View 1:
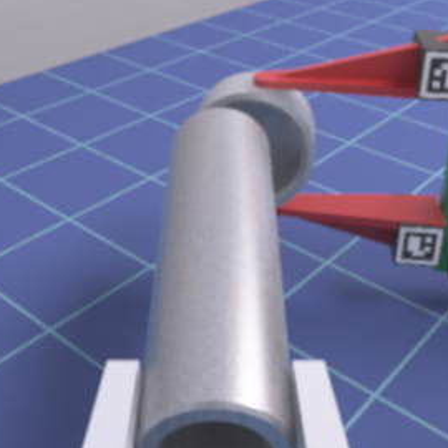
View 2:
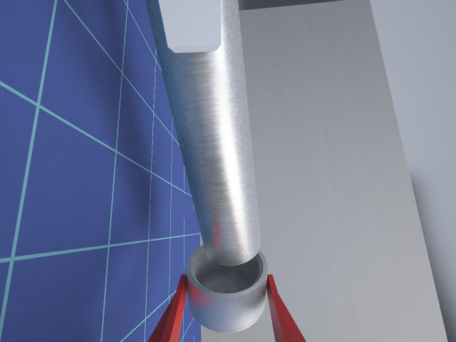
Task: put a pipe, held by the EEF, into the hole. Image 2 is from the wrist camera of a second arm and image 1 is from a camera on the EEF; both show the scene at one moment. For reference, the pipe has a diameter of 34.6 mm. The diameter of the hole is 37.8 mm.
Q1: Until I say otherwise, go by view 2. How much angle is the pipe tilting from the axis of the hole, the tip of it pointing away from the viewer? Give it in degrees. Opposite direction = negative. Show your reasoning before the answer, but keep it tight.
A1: If it were straight, the pipe would be seen about 53° from end-on
It's seen about 47° from end-on
Its tail end leans 53 - 47 = 6° toward the viewer, so its tip points away from the viewer
Final answer: 6
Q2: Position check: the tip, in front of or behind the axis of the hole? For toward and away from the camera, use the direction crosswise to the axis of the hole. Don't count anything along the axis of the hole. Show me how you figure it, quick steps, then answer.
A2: View 2: tip at (232, 243), hole at (226, 263)
View 1: tip at (219, 152), hole at (249, 154)
Let g be the gap along the axis, d the offset away from view 2's camera, and s the offset to the right in view 2
s ≈ 3.2 mm
In view 2 it looks 11.5 mm out along the axis: 0.75 g + 0.66 d - 0.01 s = 11.5
In view 1 it looks -10.4 mm across the axis (right is positive): -0.99 d - 0.14 s = -10.4
Solving: g = 6.5 mm, d = 10.1 mm
Final answer: Behind
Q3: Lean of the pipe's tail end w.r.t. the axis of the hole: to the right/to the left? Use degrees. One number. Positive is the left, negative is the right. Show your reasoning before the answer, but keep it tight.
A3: Tip at (232, 243)
50 mm back along its center line: (220, 169)
If it were straight, that would be at (233, 165)
The difference has a component of 12.8 px to the left
At about 1.9 px/mm, that's 12.8 / 1.9 = 6.7 mm
Its tail end leans asin(6.7 / 50) = 8° that way, so its tip points to the right
Final answer: 8
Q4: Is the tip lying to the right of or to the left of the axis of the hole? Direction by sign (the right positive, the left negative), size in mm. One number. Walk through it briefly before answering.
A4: Tip at (232, 243), hole at (226, 263)
Gap along the axis ≈ 6.6 mm
Pushed straight in, it lands at (232, 252)
Its miss has a component of 5.4 px to the right
Scale that way ≈ 1.67 px/mm
Offset = 5.4 / 1.67 = 3.2 mm
Final answer: 3.2
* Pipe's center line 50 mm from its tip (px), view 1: (218, 240)
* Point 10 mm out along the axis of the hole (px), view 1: (247, 166)
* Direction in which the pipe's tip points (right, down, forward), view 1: [0.01, -0.59, 0.81]
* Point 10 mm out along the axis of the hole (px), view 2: (226, 249)
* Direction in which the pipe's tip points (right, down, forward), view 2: [0.14, 0.89, 0.43]
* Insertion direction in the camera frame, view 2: [0.00, 0.94, 0.34]
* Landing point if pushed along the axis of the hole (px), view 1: (222, 145)
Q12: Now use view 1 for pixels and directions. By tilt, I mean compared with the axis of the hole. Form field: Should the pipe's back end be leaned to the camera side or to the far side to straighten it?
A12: The back end should be leaned 7° to the camera side.
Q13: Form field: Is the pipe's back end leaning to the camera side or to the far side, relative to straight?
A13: The back end leans 7° to the far side.
